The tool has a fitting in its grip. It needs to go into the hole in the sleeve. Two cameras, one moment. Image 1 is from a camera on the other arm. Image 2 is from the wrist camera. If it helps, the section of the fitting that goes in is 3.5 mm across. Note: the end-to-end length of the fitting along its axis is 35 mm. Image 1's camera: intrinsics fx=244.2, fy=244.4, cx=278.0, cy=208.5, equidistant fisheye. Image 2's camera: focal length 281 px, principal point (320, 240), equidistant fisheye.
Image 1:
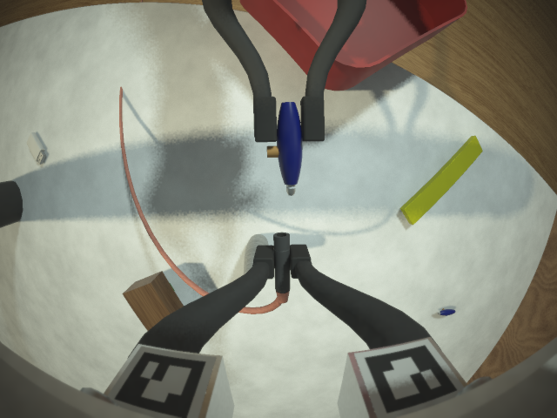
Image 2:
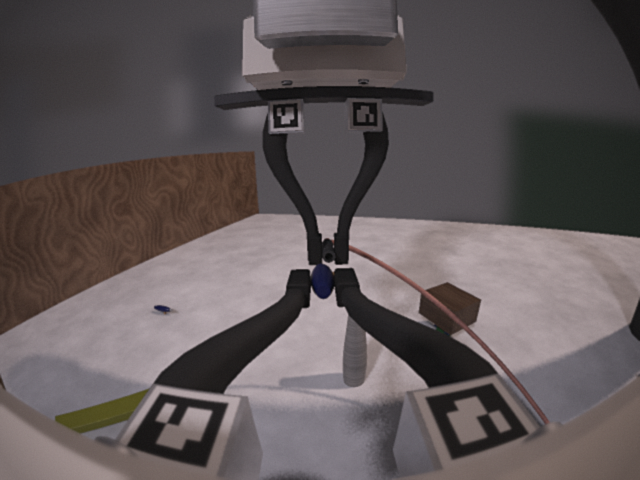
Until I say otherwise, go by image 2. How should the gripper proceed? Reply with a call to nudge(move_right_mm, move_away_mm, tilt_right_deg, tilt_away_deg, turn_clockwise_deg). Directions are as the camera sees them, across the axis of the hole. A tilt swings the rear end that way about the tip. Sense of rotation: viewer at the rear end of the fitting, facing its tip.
nudge(4.0, 0.7, -1, 5, 0)
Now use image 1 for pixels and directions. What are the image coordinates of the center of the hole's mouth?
(281, 234)
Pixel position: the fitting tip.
(291, 194)
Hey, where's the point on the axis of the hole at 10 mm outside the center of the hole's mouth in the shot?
(281, 210)
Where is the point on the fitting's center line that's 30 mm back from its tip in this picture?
(288, 115)
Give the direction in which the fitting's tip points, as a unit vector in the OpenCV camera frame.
[0.04, 0.95, 0.32]
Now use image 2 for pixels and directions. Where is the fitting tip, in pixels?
(321, 266)
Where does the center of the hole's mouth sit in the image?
(328, 256)
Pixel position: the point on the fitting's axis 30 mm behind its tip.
(323, 288)
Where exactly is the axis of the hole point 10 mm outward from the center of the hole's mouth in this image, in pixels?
(329, 263)
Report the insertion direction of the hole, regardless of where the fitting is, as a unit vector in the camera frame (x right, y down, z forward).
[0.00, -0.25, 0.97]
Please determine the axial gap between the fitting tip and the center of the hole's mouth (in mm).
16 mm
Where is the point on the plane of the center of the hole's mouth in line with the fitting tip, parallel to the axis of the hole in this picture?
(321, 256)
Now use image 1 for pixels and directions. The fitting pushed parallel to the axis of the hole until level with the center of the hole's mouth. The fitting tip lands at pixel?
(291, 235)
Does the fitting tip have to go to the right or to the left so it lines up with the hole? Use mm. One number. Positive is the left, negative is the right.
4
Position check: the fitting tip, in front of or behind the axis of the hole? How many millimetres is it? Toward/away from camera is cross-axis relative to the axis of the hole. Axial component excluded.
0 mm
